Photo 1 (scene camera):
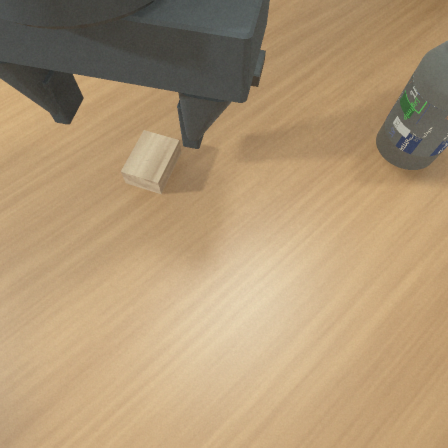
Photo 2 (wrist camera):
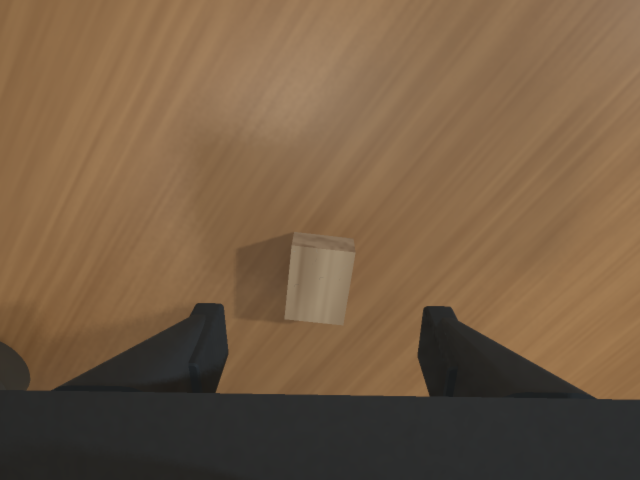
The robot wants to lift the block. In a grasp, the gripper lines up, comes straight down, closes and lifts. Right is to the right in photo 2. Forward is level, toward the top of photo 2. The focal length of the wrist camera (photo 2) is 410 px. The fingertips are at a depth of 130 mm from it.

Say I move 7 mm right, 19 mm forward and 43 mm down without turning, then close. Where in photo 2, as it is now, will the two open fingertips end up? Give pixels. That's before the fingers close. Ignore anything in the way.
(264, 224) and (420, 225)

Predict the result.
It slips out as the fingers close.

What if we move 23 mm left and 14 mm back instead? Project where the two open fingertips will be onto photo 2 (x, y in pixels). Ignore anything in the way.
(161, 364) and (346, 367)

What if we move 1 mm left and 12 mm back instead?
(227, 358) and (414, 361)
